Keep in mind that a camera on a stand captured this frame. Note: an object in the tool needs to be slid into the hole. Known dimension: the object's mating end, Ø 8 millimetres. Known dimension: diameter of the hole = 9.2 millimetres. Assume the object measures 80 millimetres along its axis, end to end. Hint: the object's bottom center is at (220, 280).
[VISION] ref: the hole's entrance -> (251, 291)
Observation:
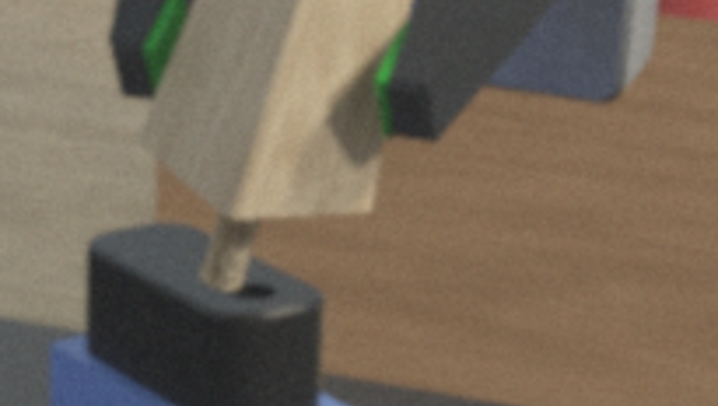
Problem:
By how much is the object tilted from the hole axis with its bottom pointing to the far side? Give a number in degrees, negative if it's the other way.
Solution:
6
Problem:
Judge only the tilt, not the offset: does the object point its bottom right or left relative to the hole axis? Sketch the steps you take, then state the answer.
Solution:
Bottom at (220, 280)
50 mm back along its center line: (294, 34)
If it were straight, that would be at (227, 19)
The difference has a component of 67.7 px right
At about 5.74 px/mm, that's 67.7 / 5.74 = 11.8 mm
Its top leans asin(11.8 / 50) = 14° that way, so its bottom points left
So: left
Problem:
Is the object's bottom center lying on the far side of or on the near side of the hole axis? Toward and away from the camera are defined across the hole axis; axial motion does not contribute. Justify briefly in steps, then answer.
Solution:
Bottom at (220, 280), hole at (251, 291)
Gap along the axis ≈ 6.2 mm
Pushed straight in, it lands at (219, 312)
Its miss has a component of 21.2 px to the near side
Scale that way ≈ 1.83 px/mm
Offset = 21.2 / 1.83 = 11.6 mm
So: near side
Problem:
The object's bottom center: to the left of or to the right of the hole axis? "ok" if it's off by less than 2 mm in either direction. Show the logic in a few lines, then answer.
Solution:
Bottom at (220, 280), hole at (251, 291)
Gap along the axis ≈ 6.2 mm
Pushed straight in, it lands at (219, 312)
Its miss has a component of 31.5 px left
Scale that way ≈ 5.43 px/mm
Offset = 31.5 / 5.43 = 5.8 mm
So: left
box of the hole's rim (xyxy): [226, 283, 276, 299]
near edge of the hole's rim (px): (251, 299)
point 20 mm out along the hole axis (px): (254, 191)
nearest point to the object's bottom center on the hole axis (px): (252, 260)
